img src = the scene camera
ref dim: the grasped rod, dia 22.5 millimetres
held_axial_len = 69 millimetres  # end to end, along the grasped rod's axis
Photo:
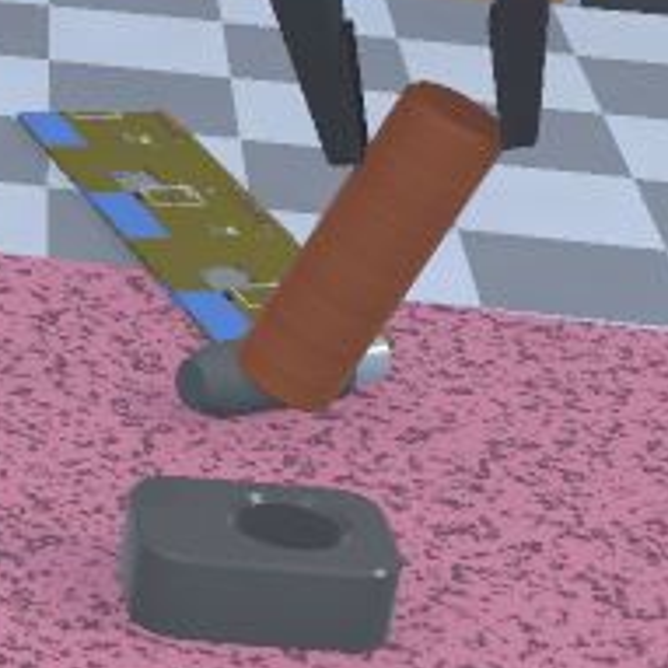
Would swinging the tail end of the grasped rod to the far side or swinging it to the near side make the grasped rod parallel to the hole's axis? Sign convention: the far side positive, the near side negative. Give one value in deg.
0
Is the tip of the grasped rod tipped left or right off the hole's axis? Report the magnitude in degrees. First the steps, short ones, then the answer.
Tip at (279, 382)
50 mm back along its center line: (409, 186)
If it were straight, that would be at (319, 156)
The difference has a component of 94.2 px right
At about 5.18 px/mm, that's 94.2 / 5.18 = 18.2 mm
Its tail end leans asin(18.2 / 50) = 21° that way, so its tip points left
Answer: 21° left
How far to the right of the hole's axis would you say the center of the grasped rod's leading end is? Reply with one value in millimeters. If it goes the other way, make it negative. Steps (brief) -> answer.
Tip at (279, 382), hole at (289, 520)
Gap along the axis ≈ 29.7 mm
Pushed straight in, it lands at (257, 509)
Its miss has a component of 33.3 px left
Scale that way ≈ 4.9 px/mm
Offset = 33.3 / 4.9 = 6.8 mm
Answer: -6.8
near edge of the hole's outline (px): (285, 544)
